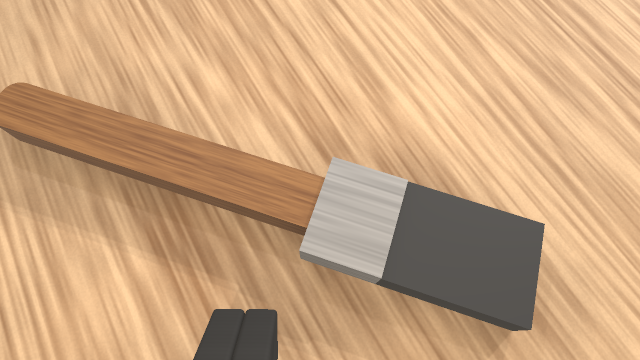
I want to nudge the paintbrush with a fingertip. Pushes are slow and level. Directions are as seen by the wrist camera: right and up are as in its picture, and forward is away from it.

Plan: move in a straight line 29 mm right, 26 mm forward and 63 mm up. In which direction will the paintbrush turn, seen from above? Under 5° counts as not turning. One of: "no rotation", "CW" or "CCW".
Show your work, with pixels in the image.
The push goes from (246, 334) to (338, 132).
In the image, it goes mostly up.
The center of mass is at (287, 198).
The push's line passes right of the center of mass.
Pushing up, right of the center of mass, turns it counterclockwise.
Answer: CCW

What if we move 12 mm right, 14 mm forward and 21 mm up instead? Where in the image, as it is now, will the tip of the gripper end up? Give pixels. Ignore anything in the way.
(290, 255)

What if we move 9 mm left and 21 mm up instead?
(217, 262)

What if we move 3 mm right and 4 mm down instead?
(254, 349)

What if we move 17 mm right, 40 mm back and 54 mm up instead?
(293, 141)
